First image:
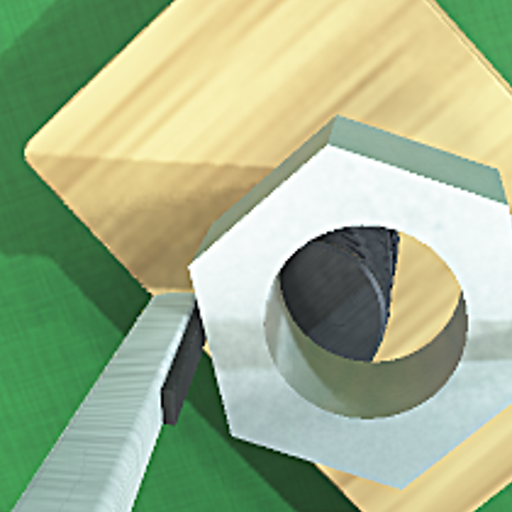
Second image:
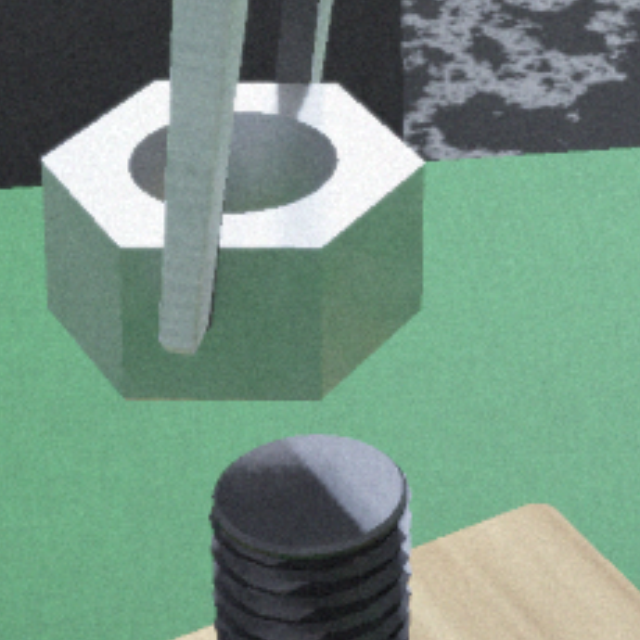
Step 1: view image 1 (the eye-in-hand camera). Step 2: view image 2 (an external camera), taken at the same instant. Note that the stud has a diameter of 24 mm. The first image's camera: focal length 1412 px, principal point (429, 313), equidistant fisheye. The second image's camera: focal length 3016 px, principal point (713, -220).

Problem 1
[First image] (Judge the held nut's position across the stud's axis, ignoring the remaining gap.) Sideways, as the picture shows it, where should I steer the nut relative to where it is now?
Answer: Further left
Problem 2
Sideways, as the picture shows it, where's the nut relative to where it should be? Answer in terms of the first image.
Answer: Too far right
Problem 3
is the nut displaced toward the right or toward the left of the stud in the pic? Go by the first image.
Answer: toward the right
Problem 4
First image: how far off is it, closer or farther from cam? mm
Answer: closer, 13.5 mm
